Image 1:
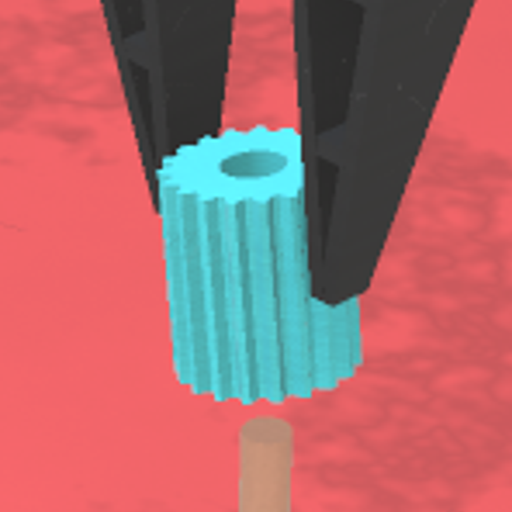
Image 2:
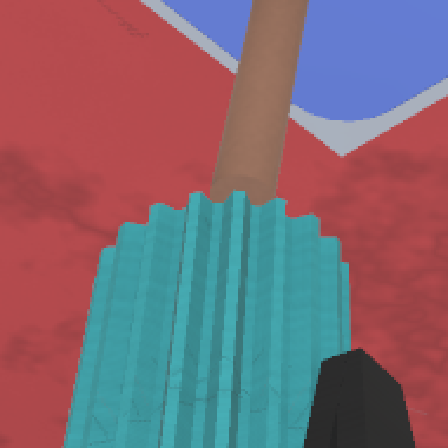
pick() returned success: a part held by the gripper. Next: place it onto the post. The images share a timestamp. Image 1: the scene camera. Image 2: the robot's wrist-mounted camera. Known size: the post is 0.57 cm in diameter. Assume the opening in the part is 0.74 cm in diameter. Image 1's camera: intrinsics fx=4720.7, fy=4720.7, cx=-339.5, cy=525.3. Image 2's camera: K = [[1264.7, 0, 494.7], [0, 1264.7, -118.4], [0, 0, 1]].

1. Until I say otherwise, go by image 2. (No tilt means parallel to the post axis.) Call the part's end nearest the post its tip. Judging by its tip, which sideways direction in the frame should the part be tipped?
Right
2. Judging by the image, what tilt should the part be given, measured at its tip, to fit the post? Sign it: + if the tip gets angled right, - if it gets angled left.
5°
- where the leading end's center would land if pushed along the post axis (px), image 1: (266, 430)
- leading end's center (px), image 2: (224, 279)
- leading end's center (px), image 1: (268, 362)
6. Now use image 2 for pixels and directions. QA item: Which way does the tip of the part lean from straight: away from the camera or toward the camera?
The tip leans 5° away from the camera.
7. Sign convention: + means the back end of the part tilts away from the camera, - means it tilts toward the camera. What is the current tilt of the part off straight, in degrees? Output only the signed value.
-5
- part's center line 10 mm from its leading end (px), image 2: (216, 383)
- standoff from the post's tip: 8.8 mm
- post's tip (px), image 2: (241, 196)
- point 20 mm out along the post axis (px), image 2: (200, 404)
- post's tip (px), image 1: (266, 430)
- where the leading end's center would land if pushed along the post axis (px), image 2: (241, 195)
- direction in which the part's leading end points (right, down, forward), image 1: [0.13, 0.88, 0.45]
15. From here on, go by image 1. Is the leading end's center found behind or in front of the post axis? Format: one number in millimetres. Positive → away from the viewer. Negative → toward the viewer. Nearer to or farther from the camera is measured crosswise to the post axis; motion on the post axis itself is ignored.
-0.1
